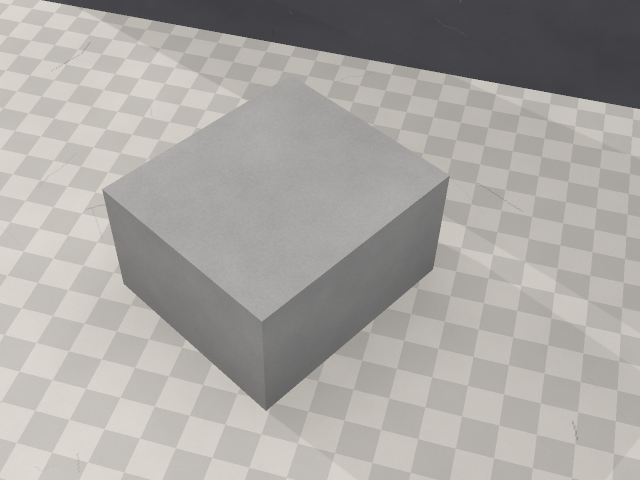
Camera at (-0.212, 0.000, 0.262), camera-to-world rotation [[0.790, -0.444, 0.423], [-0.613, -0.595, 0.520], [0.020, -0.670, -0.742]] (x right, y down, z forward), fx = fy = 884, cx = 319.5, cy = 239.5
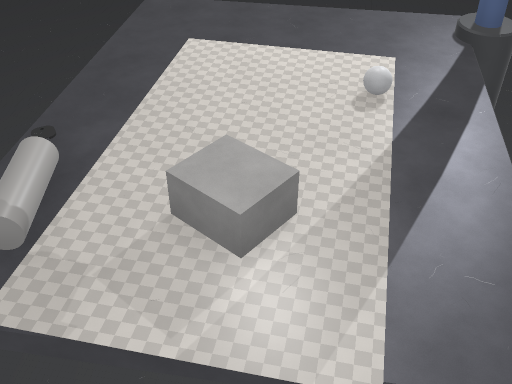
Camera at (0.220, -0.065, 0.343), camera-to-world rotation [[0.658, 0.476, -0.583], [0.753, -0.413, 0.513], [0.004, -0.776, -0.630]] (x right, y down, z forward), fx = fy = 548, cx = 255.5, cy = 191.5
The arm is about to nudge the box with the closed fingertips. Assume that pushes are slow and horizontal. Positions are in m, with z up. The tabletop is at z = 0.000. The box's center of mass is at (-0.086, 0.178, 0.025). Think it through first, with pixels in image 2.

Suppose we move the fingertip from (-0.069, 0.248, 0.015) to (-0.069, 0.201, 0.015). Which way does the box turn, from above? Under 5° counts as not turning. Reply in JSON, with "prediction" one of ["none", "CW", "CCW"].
Center of mass: (233, 192)
Path: (300, 178) to (264, 199)
Looking along the push, its line passes 0.018 m left of the center of mass.
Pushing on the left turns it clockwise.
Answer: {"prediction": "CW"}
